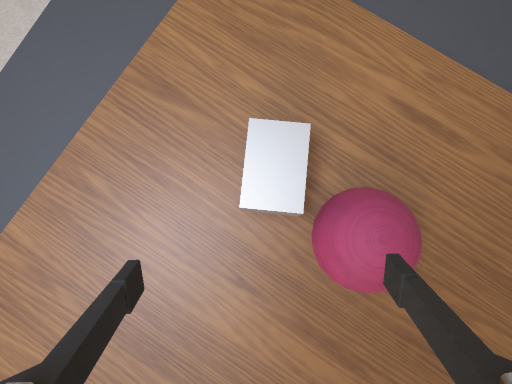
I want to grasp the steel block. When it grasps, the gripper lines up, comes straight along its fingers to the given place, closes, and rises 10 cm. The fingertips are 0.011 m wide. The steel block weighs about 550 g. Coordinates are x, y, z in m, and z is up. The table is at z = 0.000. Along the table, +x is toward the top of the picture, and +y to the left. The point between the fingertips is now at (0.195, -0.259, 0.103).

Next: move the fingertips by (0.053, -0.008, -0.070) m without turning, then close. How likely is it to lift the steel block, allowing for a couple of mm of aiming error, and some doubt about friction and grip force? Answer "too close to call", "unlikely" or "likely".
too close to call

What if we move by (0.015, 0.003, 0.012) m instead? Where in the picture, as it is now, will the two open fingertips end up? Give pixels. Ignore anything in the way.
(123, 234) and (387, 227)

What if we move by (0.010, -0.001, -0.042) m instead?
(176, 243) and (354, 239)

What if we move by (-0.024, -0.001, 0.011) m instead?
(130, 352) and (403, 347)

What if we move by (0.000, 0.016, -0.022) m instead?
(125, 268) and (330, 263)

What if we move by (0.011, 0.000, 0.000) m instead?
(144, 246) and (382, 239)

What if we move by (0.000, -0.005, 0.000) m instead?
(156, 274) and (397, 268)

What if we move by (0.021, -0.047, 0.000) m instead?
(266, 220) and (505, 214)

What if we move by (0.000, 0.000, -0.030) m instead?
(166, 266) and (359, 261)
